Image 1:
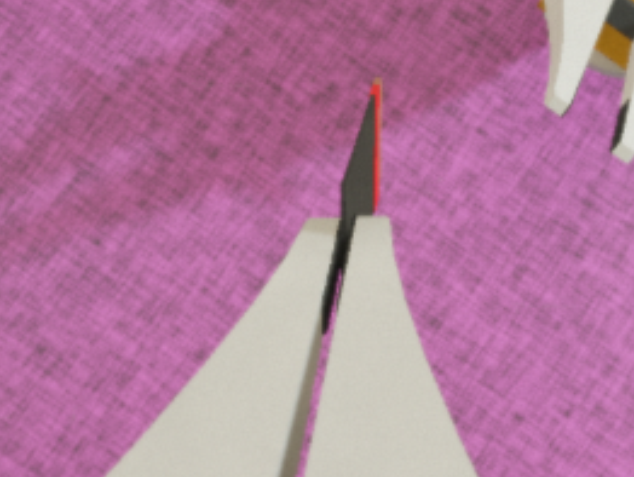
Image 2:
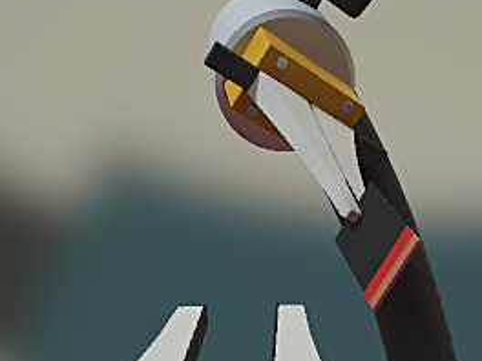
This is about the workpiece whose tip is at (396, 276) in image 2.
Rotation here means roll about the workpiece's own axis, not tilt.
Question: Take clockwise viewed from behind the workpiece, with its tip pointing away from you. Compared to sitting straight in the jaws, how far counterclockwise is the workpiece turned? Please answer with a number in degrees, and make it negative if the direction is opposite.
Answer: -3
